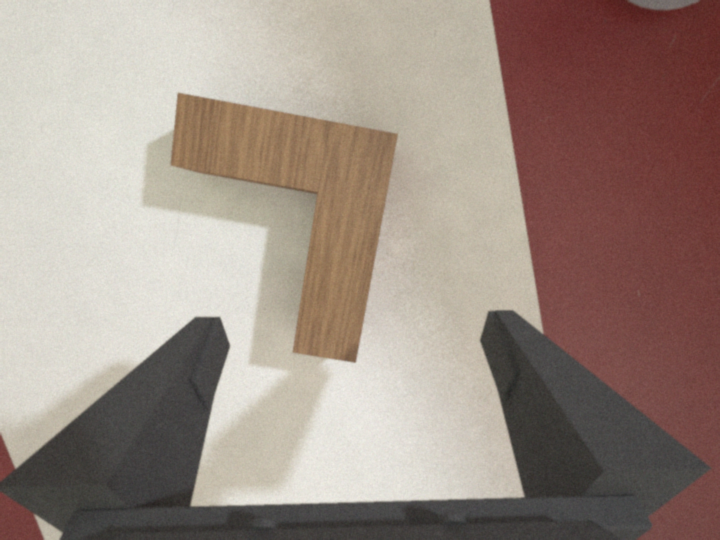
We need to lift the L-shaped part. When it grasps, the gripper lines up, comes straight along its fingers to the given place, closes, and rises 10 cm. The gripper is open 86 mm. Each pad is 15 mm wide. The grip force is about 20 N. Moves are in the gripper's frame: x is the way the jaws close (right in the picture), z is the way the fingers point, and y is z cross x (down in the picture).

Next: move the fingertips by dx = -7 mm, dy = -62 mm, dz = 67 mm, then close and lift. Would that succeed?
No.

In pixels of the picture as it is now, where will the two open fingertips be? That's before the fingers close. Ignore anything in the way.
[215, 81] and [447, 78]
